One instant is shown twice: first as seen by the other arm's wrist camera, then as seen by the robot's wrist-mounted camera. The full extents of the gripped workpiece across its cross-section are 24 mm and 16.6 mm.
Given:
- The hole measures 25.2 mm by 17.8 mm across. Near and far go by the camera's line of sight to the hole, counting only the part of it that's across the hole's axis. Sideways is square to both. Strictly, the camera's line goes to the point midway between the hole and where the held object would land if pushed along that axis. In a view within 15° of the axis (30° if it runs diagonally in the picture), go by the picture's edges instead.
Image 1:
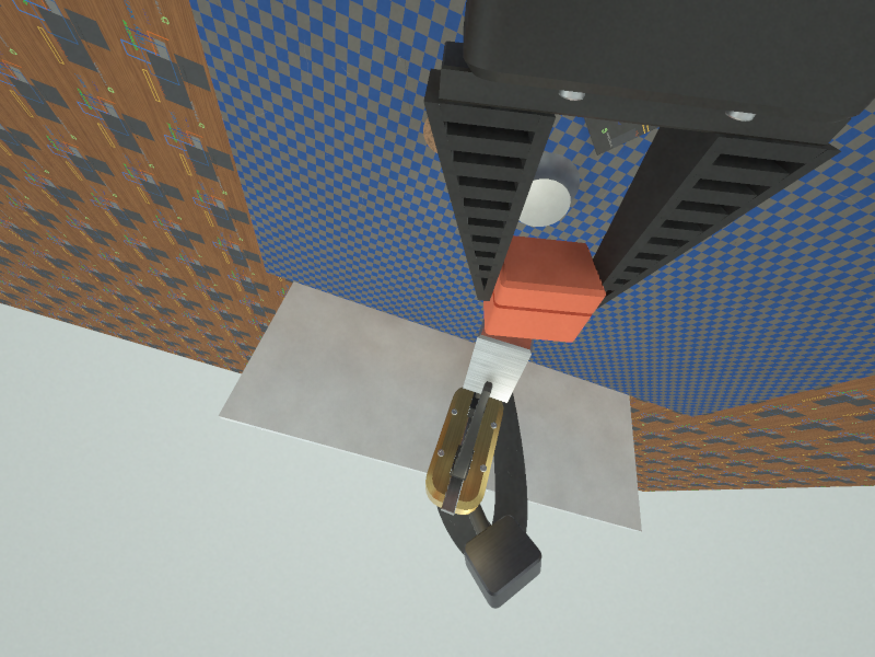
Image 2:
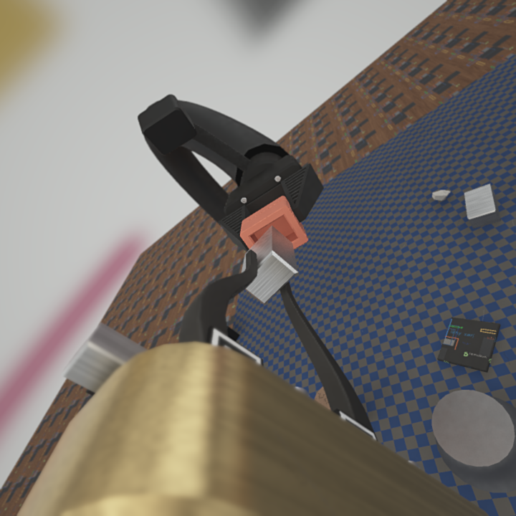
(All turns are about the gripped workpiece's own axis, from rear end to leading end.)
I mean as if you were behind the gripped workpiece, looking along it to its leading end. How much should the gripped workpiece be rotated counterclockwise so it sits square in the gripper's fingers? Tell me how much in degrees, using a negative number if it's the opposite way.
0
